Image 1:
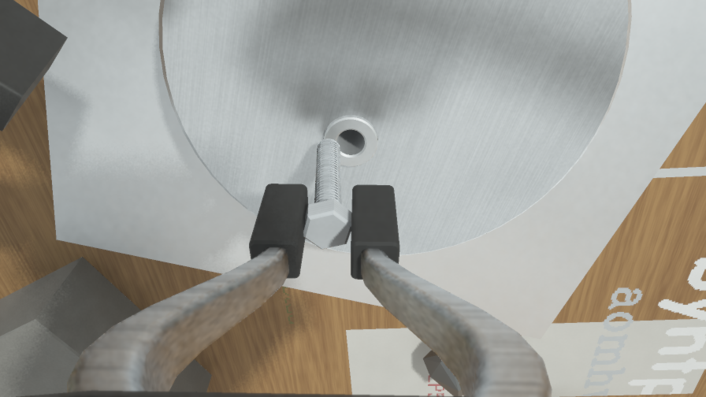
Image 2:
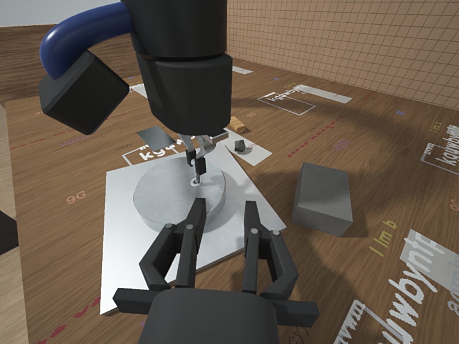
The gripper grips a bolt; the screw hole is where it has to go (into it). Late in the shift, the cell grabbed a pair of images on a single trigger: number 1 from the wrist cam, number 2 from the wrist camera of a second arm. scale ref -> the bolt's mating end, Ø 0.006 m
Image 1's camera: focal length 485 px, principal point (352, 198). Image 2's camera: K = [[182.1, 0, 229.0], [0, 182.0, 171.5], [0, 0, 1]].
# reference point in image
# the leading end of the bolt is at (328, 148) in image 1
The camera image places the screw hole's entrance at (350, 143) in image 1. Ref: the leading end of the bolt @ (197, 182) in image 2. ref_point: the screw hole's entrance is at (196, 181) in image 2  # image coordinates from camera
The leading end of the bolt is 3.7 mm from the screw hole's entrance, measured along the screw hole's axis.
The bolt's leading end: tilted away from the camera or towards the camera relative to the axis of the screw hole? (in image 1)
Towards
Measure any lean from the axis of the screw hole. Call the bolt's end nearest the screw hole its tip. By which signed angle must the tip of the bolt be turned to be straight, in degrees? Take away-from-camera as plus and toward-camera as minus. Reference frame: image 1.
+4°
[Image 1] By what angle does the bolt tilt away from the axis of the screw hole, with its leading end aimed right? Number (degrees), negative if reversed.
-3
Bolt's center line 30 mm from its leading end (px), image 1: (327, 223)
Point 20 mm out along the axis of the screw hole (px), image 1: (349, 182)
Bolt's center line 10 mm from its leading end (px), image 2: (197, 175)
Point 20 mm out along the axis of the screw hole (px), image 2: (194, 169)
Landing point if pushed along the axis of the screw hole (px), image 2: (198, 184)
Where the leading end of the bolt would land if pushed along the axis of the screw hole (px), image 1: (329, 141)
